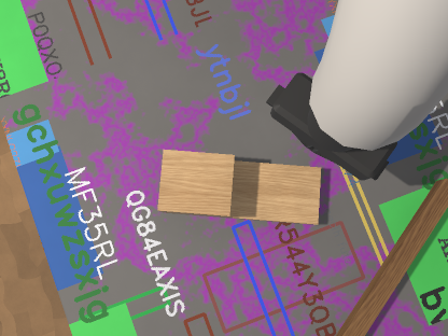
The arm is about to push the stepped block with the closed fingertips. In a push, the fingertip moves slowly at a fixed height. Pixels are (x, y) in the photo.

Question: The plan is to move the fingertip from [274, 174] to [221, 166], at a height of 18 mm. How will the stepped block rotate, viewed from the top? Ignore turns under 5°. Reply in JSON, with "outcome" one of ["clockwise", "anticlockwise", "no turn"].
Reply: {"outcome": "anticlockwise"}
